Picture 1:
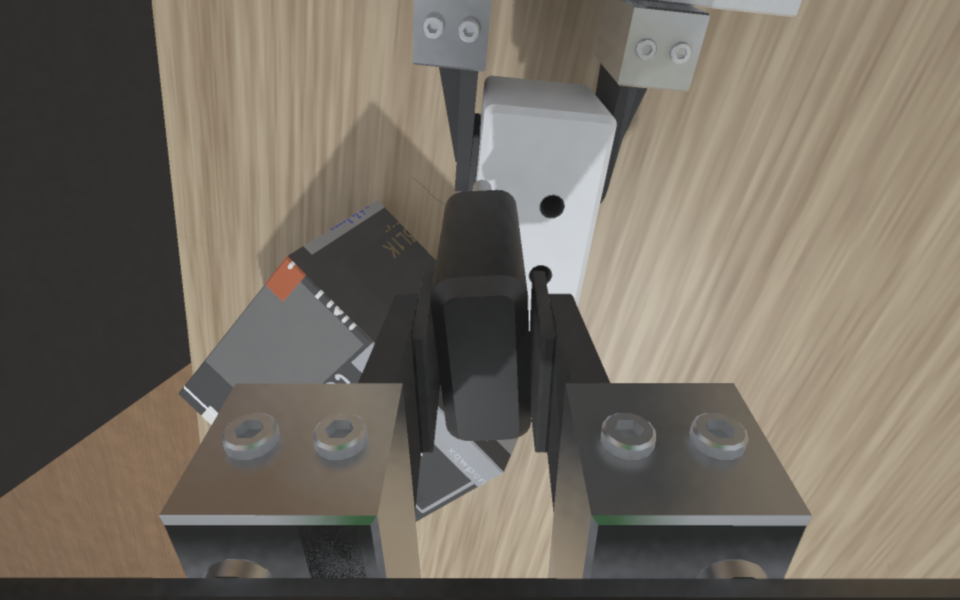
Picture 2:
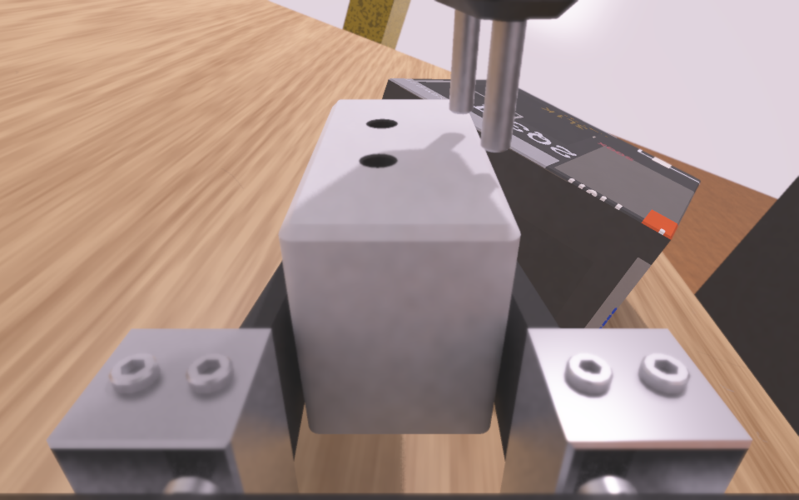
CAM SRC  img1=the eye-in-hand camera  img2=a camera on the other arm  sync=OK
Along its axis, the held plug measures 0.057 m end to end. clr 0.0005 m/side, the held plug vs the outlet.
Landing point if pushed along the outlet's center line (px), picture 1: [484, 219]
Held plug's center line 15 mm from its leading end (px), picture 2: [485, 27]

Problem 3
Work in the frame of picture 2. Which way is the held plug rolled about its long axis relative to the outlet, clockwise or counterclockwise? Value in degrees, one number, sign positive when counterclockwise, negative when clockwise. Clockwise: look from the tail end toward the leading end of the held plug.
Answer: 9
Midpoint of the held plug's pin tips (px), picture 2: [476, 128]

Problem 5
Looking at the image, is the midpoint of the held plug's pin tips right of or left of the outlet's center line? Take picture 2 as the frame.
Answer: Right
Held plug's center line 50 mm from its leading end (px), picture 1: [484, 347]
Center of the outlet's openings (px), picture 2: [380, 140]
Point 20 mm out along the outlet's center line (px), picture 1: [554, 280]

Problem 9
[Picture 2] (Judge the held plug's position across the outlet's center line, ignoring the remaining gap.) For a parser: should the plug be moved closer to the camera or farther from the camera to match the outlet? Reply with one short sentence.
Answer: It should be moved farther from the camera.

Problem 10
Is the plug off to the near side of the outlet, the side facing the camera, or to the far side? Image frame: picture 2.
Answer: near
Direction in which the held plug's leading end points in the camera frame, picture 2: [0.00, 0.85, 0.53]
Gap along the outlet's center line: 3.6 mm
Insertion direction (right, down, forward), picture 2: [0.00, 0.85, 0.53]
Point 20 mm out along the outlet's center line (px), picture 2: [377, 14]
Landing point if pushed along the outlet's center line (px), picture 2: [474, 149]
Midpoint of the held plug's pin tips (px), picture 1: [484, 225]
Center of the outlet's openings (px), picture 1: [546, 242]

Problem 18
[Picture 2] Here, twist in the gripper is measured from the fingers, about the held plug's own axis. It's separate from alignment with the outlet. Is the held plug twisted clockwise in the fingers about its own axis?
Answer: No

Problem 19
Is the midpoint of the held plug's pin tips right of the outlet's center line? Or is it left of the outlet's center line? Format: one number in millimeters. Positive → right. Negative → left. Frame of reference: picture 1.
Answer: -14.4

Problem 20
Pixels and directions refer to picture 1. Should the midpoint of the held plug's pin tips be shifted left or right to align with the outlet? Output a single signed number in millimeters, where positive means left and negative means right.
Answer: -14.4

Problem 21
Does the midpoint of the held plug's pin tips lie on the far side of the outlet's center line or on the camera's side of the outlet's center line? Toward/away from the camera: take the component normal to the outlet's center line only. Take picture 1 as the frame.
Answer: Camera's side
